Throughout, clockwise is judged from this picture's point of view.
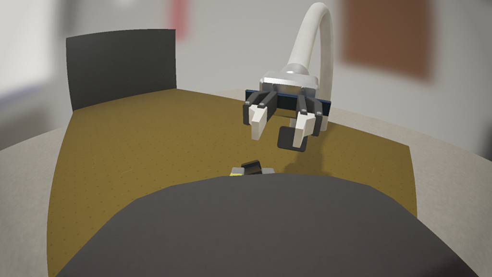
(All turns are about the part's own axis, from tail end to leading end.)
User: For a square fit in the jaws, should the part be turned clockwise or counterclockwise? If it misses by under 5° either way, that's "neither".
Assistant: clockwise
